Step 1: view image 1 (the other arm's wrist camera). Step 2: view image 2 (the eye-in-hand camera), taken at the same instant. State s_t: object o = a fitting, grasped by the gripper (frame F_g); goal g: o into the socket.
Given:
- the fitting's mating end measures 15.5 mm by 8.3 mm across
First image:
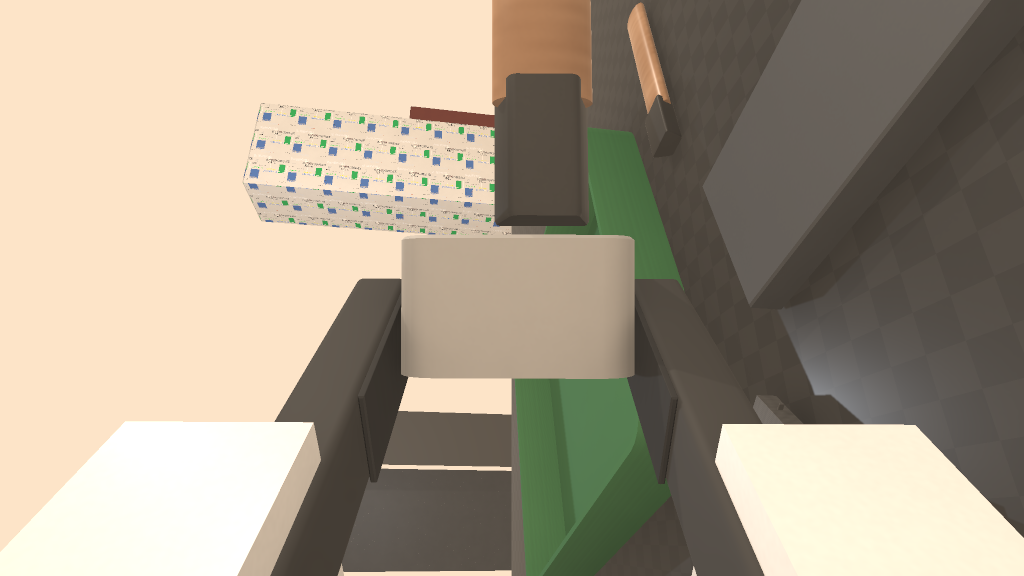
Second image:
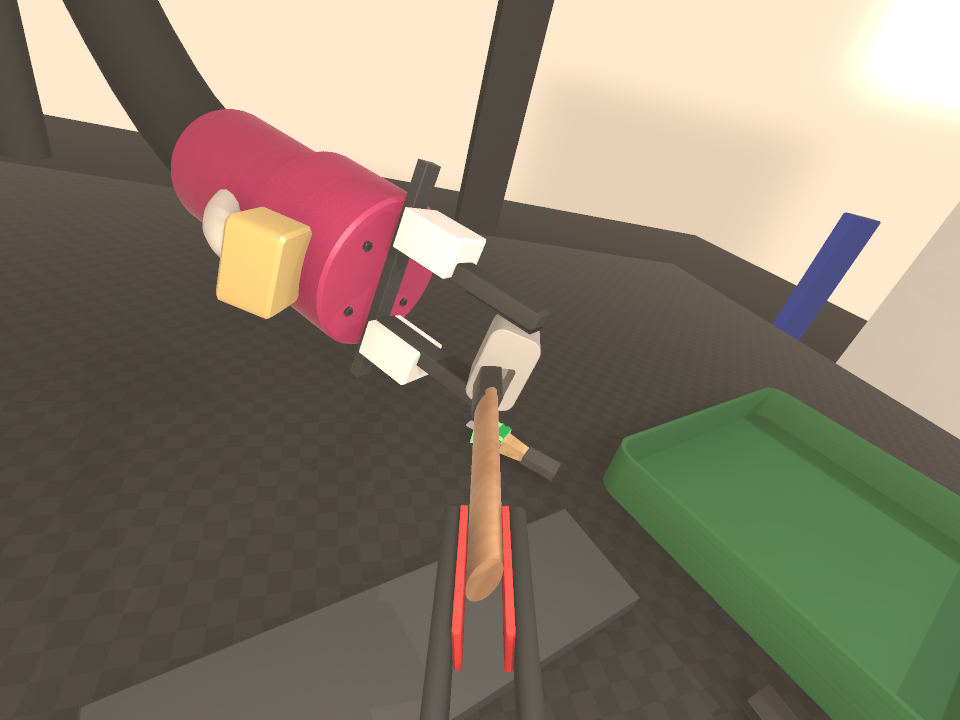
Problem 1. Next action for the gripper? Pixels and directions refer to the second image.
Tilt the fitting's tail end 5° to the left, pivoting on its leading end. Shift the fitting 5 mm to the right and 2 mm away from the viewer. Then slide it straight in.

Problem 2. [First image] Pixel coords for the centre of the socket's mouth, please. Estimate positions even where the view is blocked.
(547, 241)

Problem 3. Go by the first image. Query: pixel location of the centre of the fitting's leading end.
(543, 220)

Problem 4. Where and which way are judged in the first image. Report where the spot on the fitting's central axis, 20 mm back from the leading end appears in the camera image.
(542, 98)

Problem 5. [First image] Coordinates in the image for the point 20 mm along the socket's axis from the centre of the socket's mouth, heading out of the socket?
(547, 122)

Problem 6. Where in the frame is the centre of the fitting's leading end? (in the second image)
(486, 378)

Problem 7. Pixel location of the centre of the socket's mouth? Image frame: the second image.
(498, 382)

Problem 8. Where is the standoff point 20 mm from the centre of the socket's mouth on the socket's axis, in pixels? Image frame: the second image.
(494, 407)

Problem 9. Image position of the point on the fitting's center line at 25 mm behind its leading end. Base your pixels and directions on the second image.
(485, 413)

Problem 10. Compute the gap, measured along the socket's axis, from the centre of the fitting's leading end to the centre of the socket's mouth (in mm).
3

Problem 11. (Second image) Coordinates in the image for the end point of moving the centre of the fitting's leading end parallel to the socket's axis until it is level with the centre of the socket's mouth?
(486, 375)

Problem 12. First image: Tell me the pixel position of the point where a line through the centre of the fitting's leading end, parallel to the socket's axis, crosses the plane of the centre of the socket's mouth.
(543, 238)

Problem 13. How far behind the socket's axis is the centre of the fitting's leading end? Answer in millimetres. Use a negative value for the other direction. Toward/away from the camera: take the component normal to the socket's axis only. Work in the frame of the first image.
-6
